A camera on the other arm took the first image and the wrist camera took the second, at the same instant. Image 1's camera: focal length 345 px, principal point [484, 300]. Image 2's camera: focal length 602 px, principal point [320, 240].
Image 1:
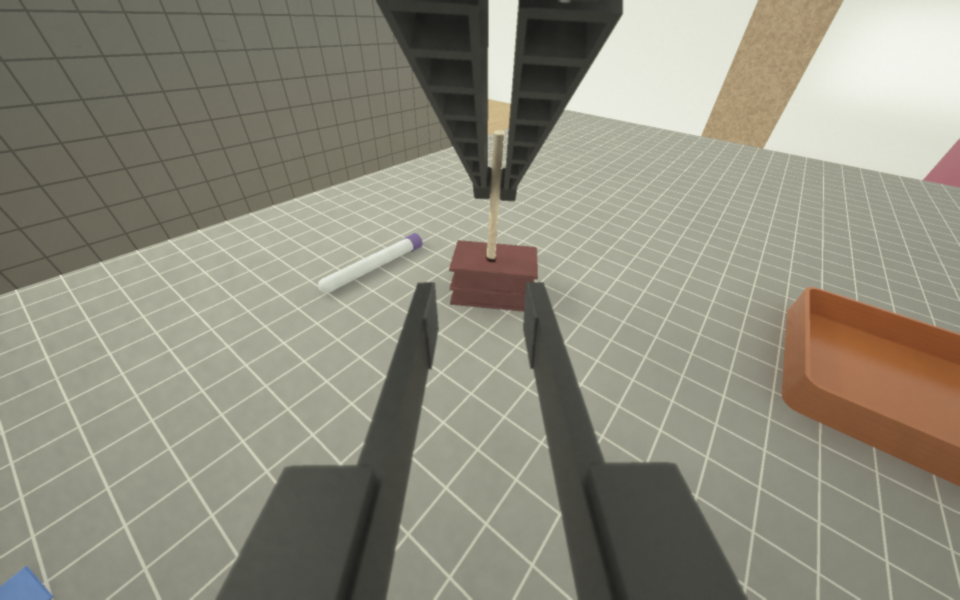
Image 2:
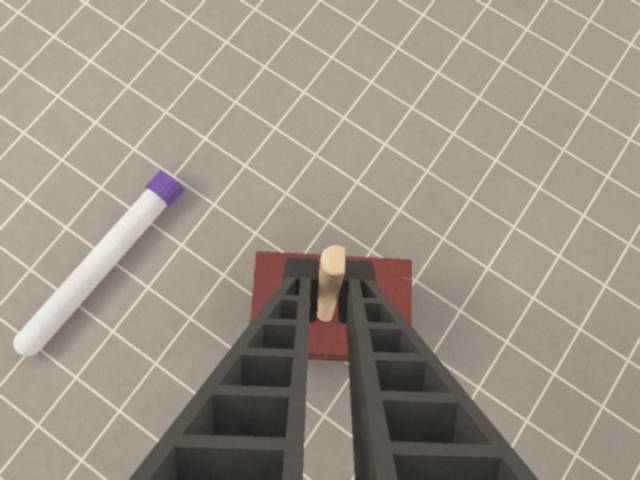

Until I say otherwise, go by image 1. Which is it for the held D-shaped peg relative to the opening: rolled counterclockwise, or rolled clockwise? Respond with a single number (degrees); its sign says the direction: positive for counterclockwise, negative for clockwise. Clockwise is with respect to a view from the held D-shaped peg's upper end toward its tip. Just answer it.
+1
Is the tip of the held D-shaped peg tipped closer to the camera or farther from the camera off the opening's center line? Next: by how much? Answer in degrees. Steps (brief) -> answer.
Tip at [492, 256]
50 mm back along its center line: [496, 188]
If it were straight, that would be at [496, 188]
The difference has a component of 0.0 px farther from the camera
At about 0.64 px/mm, that's 0.0 / 0.64 = 0.0 mm
Its upper end leans asin(0.0 / 50) = 0° that way
So: 0°
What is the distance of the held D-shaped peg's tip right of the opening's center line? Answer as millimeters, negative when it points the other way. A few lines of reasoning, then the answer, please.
Tip at [492, 256], opening at [492, 258]
Gap along the axis ≈ 2.9 mm
Pushed straight in, it lands at [491, 259]
Its miss has a component of 0.1 px left
Scale that way ≈ 1.39 px/mm
Offset = 0.1 / 1.39 = 0.1 mm
So: -0.1
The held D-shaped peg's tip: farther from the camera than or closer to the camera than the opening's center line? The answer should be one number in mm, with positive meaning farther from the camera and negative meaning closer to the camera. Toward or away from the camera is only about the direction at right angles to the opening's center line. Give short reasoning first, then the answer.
Tip at [492, 256], opening at [492, 258]
Gap along the axis ≈ 2.9 mm
Pushed straight in, it lands at [491, 259]
Its miss has a component of 0.6 px closer to the camera
Scale that way ≈ 0.77 px/mm
Offset = 0.6 / 0.77 = 0.8 mm
So: -0.8
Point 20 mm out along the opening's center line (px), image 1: [493, 234]
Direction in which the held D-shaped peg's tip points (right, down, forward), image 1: [-0.04, 0.76, 0.65]
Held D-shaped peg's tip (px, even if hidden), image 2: [325, 311]
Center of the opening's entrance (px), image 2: [325, 311]
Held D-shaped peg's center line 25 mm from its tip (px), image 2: [328, 300]
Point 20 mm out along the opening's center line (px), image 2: [327, 302]
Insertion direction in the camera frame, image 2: [-0.02, 0.27, 0.96]
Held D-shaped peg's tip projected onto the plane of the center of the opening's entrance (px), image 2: [325, 312]
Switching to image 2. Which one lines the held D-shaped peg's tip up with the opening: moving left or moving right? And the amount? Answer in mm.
0.1 mm right
